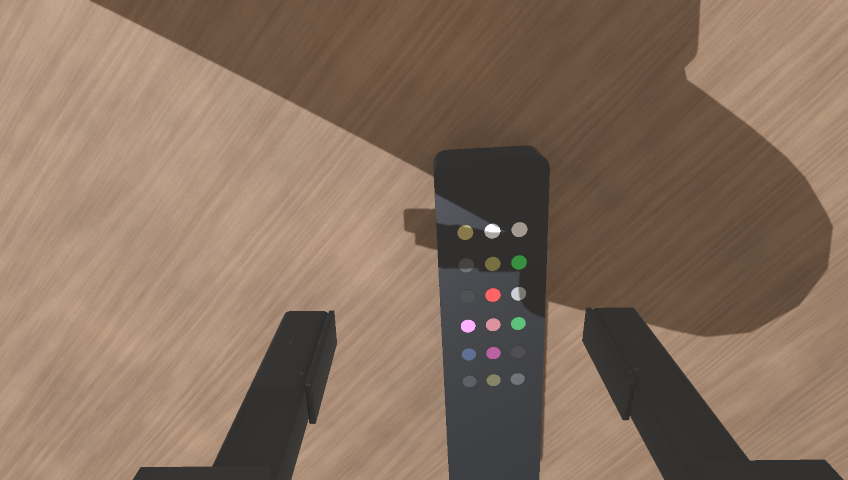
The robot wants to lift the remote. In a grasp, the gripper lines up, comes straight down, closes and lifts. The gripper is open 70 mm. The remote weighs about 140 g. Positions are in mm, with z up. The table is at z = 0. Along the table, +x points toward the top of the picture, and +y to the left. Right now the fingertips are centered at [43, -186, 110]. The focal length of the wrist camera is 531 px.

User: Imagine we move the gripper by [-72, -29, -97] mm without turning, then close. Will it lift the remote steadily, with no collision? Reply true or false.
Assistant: true

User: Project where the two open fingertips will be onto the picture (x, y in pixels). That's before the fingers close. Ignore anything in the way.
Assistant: [431, 350] and [570, 349]

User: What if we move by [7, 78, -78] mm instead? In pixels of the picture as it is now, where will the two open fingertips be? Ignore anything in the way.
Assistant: [175, 213] and [344, 212]

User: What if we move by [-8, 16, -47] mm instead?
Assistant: [311, 279] and [500, 277]

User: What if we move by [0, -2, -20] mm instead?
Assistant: [351, 293] and [571, 290]

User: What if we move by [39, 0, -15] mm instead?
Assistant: [335, 177] and [584, 174]

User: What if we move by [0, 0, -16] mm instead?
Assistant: [343, 299] and [568, 296]

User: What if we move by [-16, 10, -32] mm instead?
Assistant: [323, 318] and [524, 316]

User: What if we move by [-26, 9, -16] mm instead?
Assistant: [320, 370] and [533, 368]

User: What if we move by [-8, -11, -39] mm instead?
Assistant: [385, 289] and [581, 287]
